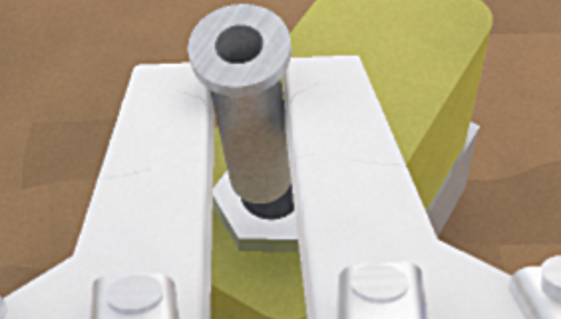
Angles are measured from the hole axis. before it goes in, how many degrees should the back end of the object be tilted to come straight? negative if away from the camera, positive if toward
-4.4°
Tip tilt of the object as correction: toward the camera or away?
As correction, the tip should be tilted 4.4° toward the camera.
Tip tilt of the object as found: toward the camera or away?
As found, the tip is tilted 4.4° away from the camera.
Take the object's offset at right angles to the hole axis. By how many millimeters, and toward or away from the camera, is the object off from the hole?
4.8 mm toward the camera.
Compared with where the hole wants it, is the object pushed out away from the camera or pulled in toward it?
Pulled in
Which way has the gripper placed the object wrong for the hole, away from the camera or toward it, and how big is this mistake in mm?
Toward the camera, 4.8 mm.
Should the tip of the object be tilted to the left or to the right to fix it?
The tip should be tilted to the left.
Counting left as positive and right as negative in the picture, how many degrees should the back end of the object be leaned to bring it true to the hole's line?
-4.4°
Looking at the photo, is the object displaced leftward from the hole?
Yes
